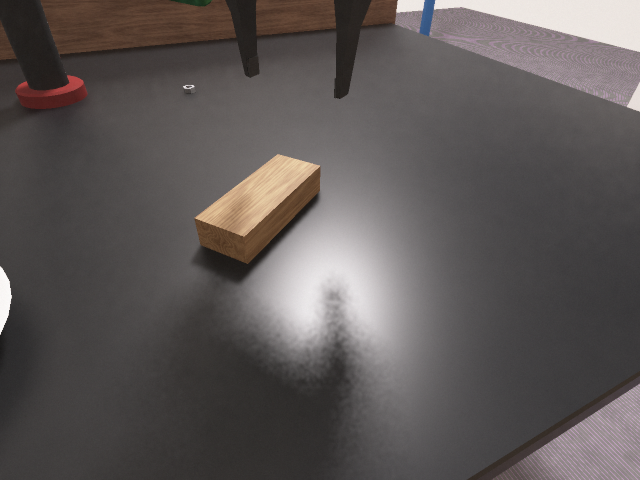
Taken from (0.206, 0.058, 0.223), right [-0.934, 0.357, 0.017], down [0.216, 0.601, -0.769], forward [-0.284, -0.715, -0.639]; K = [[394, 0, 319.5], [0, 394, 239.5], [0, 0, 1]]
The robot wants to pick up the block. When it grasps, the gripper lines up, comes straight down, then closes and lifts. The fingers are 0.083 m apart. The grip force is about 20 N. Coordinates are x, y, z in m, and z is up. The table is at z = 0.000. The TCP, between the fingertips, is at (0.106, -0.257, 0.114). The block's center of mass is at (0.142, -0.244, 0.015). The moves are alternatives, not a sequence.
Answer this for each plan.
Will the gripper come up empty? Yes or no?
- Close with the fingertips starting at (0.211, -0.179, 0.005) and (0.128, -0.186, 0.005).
Yes
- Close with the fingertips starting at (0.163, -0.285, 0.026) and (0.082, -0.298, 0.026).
Yes
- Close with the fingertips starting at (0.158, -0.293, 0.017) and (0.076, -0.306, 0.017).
Yes
